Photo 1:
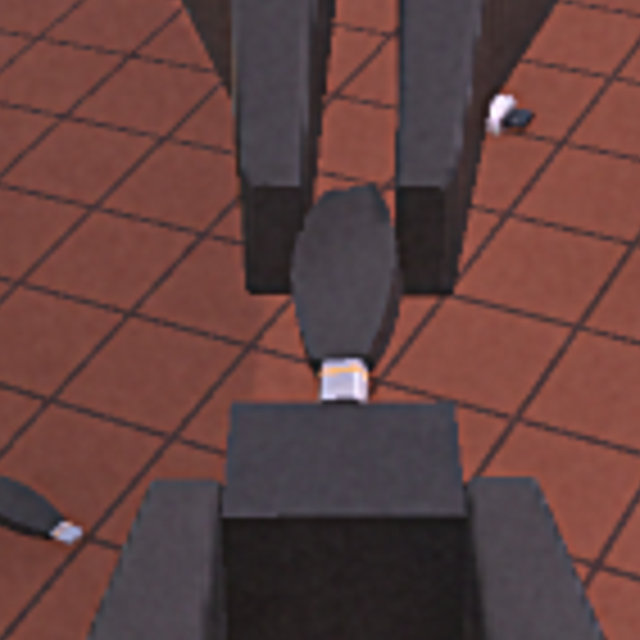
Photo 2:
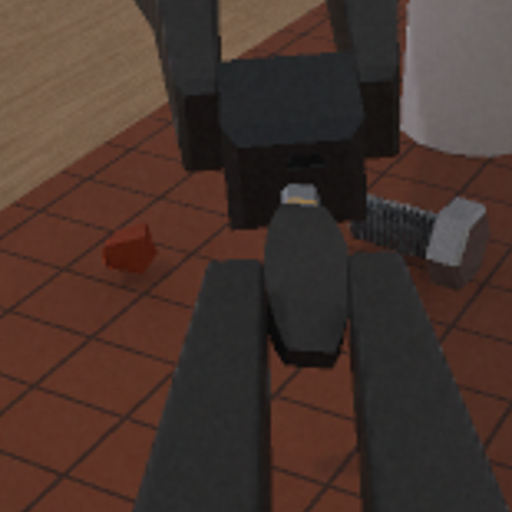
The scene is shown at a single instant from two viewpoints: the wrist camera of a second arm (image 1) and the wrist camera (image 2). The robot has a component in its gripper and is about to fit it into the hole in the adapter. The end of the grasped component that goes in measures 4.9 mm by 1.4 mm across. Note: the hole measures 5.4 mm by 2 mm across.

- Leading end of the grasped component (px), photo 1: (339, 403)
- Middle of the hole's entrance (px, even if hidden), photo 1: (326, 440)
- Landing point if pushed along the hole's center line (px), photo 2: (297, 162)

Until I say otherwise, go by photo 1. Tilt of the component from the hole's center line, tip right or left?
Left

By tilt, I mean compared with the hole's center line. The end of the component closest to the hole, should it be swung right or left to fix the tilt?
It should be swung right.
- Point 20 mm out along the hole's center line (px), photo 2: (317, 248)
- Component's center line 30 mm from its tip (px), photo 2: (307, 315)
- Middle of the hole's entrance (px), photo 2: (306, 161)
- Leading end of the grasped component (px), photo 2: (300, 189)
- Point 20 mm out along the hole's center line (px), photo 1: (327, 334)

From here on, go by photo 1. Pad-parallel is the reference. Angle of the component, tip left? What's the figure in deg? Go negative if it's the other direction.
0.0

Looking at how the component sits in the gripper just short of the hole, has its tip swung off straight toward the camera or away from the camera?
Its tip has swung 5.4° away from the camera.

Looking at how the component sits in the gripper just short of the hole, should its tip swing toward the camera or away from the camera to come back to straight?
Its tip should swing 5.4° toward the camera.
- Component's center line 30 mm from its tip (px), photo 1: (349, 237)
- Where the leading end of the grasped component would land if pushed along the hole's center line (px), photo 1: (340, 439)
